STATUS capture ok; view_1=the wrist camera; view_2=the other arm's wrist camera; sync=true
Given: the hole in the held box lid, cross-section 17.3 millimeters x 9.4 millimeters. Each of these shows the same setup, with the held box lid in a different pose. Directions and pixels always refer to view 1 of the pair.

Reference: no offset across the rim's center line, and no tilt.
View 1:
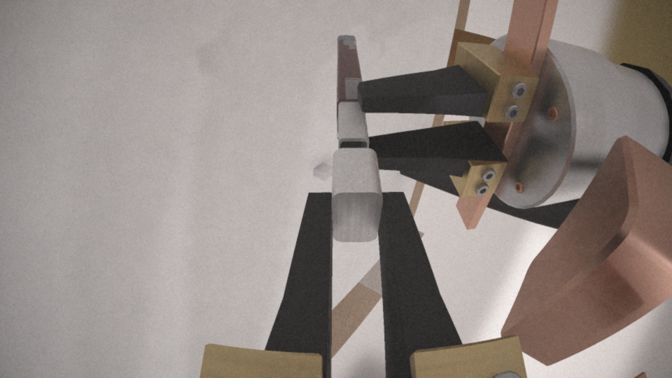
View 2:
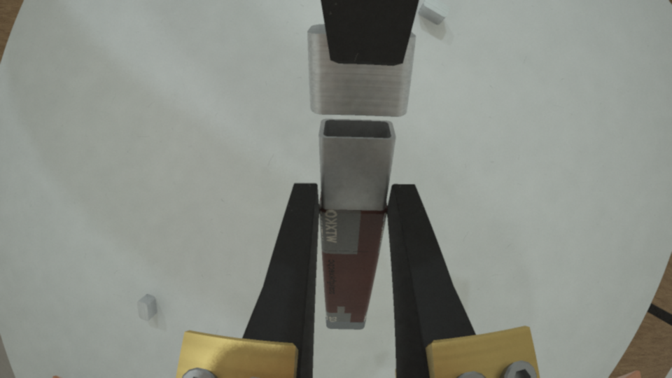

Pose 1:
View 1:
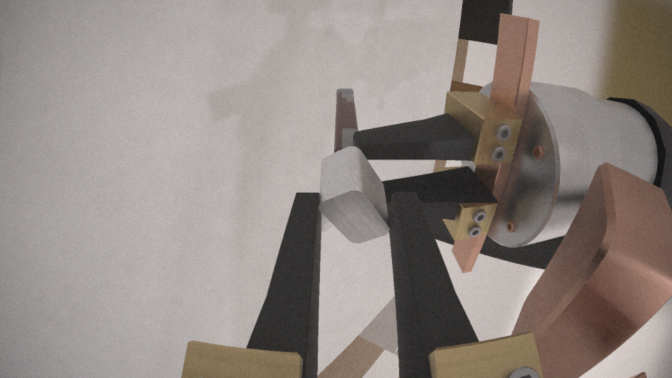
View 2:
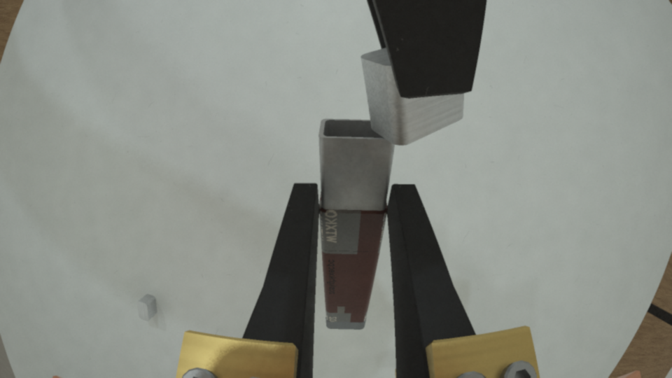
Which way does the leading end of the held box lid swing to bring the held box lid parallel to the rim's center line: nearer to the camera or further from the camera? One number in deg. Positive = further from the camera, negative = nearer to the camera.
11
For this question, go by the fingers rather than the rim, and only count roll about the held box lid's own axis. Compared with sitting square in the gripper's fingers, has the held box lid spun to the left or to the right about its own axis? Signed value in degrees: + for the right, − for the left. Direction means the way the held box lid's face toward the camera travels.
-30
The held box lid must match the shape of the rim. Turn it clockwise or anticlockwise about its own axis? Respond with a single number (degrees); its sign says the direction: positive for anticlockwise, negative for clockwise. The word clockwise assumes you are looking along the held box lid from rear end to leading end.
-30
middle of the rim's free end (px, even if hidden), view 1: (348, 204)
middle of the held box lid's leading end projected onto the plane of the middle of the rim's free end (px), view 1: (353, 169)
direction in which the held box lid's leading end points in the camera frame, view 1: [0.00, -0.72, 0.70]
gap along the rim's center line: 3 mm

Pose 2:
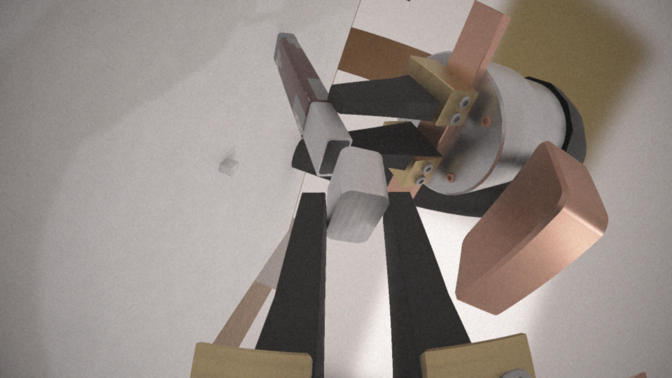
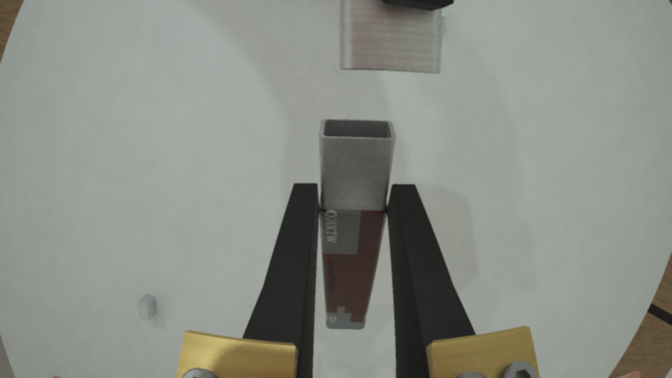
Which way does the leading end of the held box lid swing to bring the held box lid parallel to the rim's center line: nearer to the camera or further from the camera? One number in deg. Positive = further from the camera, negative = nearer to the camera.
-9
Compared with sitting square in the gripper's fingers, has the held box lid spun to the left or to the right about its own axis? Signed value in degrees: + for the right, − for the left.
15
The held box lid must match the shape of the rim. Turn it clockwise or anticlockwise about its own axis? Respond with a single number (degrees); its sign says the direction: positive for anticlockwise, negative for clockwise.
0
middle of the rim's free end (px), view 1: (333, 157)
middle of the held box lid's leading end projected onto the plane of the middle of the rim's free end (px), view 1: (338, 144)
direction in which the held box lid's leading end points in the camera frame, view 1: [0.00, -0.72, 0.70]
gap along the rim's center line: 14 mm

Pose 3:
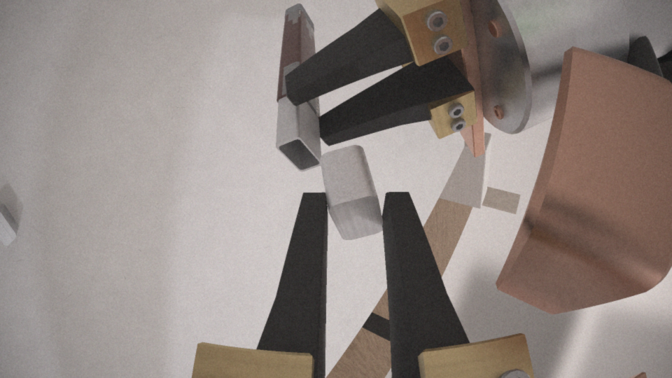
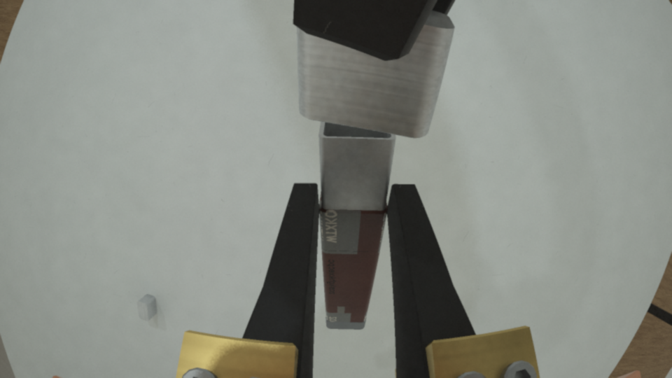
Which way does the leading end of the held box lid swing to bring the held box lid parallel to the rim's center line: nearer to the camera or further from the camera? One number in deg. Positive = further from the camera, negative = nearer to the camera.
-4
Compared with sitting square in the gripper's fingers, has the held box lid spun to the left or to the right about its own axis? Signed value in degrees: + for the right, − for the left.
-12
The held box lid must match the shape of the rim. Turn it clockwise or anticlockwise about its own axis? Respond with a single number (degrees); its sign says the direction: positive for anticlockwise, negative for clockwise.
11
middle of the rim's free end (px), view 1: (299, 155)
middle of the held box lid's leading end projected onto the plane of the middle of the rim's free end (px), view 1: (342, 138)
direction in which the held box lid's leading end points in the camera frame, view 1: [-0.16, -0.80, 0.58]
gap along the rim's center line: 12 mm

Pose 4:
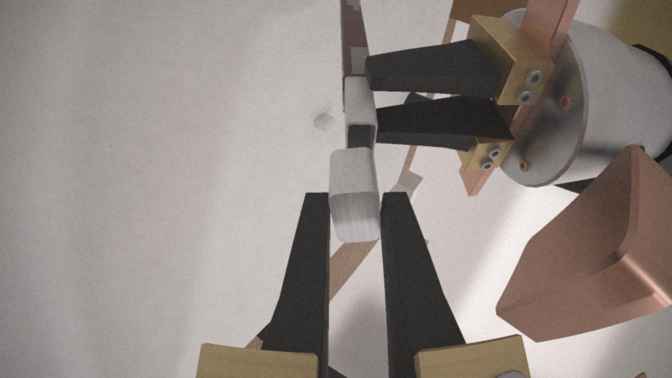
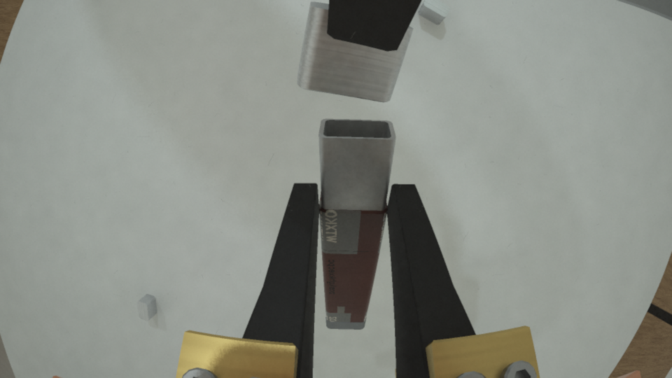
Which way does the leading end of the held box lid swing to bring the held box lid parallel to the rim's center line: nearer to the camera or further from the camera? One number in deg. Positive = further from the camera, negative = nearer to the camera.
-12
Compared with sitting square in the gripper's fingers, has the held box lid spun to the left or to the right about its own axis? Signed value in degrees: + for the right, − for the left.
-7
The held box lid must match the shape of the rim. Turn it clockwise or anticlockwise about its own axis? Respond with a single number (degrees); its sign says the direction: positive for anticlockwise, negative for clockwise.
-7
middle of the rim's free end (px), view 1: (360, 142)
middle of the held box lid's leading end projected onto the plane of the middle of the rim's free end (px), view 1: (353, 149)
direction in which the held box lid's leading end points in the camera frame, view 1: [0.00, -0.72, 0.70]
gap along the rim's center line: 9 mm

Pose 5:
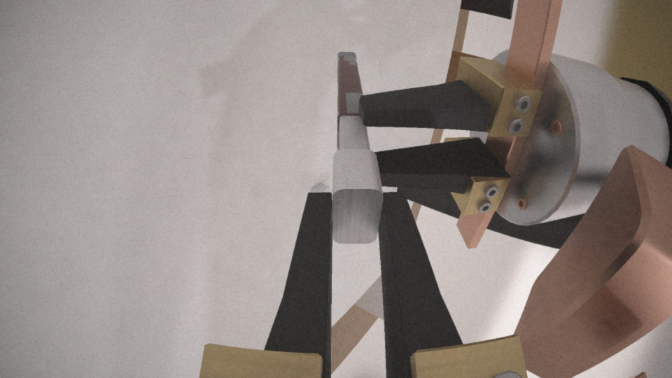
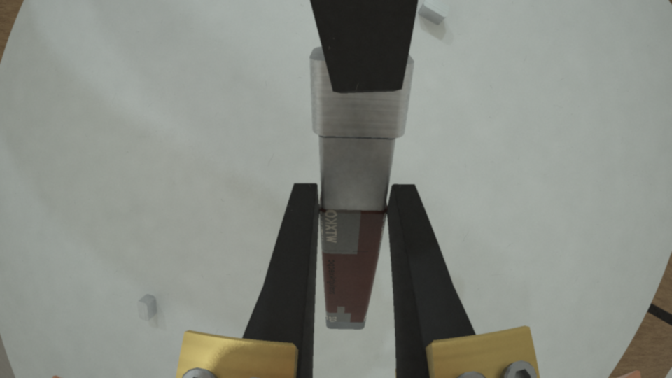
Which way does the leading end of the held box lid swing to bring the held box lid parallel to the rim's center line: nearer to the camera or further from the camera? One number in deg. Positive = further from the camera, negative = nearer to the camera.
0
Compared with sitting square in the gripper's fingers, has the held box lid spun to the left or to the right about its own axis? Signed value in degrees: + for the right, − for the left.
1
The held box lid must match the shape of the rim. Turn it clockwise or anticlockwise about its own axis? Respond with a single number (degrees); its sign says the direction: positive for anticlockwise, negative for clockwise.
0
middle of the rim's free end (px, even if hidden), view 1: (354, 175)
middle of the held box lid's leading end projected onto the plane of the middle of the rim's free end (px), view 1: (353, 175)
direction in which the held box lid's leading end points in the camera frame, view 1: [0.00, -0.66, 0.75]
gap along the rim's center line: 1 mm
